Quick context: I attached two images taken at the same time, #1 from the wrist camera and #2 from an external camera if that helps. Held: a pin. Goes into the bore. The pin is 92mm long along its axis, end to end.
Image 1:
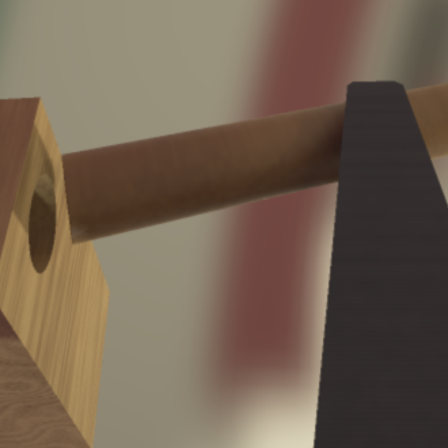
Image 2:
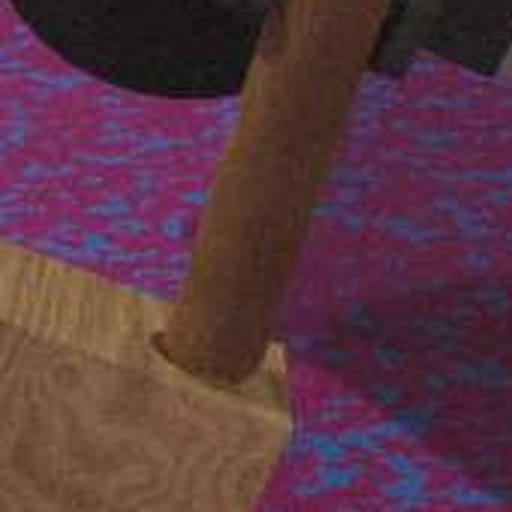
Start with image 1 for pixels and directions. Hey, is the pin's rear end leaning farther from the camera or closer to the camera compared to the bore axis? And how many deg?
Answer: 15° farther

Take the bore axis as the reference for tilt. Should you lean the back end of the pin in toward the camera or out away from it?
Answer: toward

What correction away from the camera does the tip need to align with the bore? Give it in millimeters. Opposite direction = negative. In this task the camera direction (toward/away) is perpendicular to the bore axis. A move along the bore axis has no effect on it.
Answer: -1.0

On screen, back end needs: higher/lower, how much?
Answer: Lower, 9°

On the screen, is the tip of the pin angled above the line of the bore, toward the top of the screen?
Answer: No

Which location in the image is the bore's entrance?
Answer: (43, 222)

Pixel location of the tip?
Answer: (67, 199)

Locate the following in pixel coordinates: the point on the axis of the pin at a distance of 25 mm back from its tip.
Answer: (229, 164)

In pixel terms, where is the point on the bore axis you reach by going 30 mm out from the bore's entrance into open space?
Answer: (252, 208)

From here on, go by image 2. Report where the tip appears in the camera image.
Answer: (213, 348)

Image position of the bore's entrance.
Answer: (198, 357)

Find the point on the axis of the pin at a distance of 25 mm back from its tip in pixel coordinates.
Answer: (267, 188)

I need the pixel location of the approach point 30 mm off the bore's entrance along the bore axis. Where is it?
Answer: (295, 148)

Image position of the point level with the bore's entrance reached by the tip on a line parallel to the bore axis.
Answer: (204, 368)

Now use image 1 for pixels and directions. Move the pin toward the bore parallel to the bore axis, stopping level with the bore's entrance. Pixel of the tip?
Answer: (46, 200)

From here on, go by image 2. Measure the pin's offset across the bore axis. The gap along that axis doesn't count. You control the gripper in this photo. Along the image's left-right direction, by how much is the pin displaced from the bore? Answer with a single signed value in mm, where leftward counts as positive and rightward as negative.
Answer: -1.3 mm

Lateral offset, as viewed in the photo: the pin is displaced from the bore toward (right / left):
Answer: Right
